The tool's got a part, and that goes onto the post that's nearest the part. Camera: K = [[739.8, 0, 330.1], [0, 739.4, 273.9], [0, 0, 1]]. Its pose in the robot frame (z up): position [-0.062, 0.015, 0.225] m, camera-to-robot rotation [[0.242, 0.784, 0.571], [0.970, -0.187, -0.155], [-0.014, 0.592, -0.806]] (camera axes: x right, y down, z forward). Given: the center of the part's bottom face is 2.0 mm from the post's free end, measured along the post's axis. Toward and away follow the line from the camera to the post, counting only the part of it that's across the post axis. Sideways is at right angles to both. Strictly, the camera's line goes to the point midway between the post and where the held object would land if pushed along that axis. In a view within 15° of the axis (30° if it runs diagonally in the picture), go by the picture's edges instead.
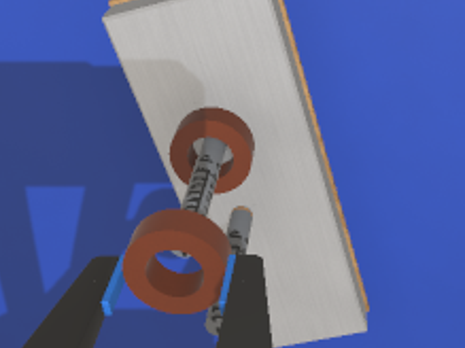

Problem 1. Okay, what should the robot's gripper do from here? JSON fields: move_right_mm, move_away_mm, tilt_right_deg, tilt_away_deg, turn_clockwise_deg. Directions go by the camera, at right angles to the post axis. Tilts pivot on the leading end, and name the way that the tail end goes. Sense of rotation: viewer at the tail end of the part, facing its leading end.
{"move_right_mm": -0.1, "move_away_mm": -0.2, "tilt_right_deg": 0, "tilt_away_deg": 0, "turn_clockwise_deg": 0}
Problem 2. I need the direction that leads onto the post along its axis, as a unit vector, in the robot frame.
[0.00, 0.00, -1.00]
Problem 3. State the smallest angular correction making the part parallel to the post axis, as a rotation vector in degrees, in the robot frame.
[0, 0, 0]
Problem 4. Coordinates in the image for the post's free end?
[183, 245]
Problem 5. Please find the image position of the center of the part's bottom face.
[182, 250]
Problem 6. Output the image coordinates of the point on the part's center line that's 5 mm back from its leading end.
[178, 262]
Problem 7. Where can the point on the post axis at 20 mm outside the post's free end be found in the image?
[167, 294]
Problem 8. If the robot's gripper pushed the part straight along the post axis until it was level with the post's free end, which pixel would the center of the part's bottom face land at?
[183, 246]
